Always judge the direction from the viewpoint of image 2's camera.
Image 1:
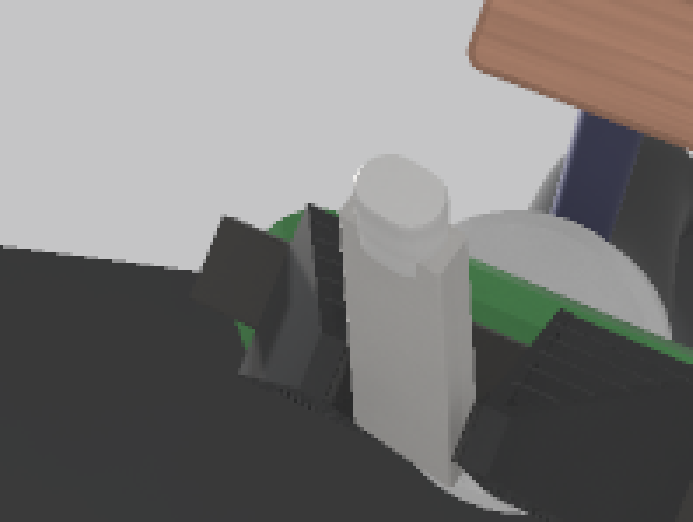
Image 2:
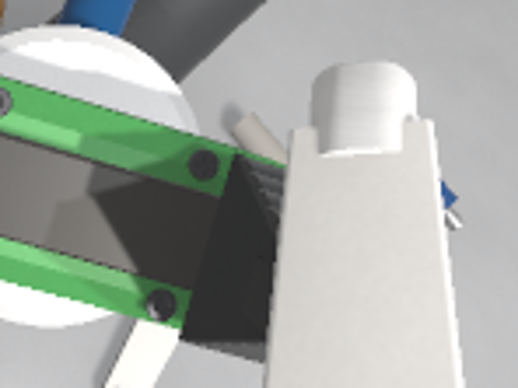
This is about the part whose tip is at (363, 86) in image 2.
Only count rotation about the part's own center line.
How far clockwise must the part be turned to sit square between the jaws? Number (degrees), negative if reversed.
9

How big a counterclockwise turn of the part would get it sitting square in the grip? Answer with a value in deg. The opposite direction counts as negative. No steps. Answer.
-9
